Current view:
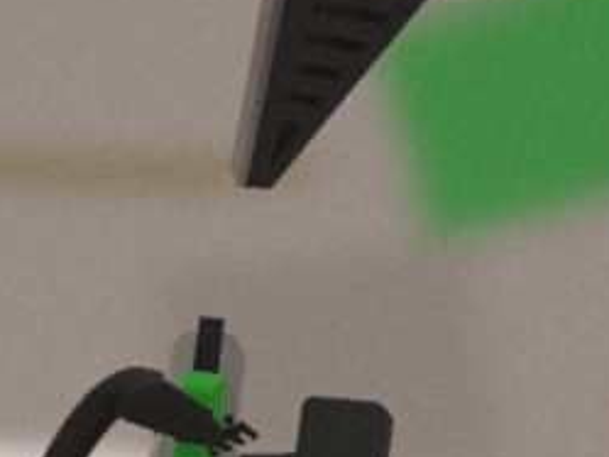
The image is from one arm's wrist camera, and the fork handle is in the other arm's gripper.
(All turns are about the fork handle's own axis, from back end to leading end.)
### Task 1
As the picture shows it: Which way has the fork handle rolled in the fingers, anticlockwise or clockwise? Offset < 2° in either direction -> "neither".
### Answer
Anticlockwise
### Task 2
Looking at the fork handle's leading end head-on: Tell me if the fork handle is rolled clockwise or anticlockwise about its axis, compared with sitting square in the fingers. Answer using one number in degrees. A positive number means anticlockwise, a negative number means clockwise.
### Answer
31.2
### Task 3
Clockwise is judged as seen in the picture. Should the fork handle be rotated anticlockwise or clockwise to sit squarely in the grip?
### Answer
Clockwise
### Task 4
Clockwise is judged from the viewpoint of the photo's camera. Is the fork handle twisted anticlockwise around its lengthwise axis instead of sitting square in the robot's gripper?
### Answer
Yes
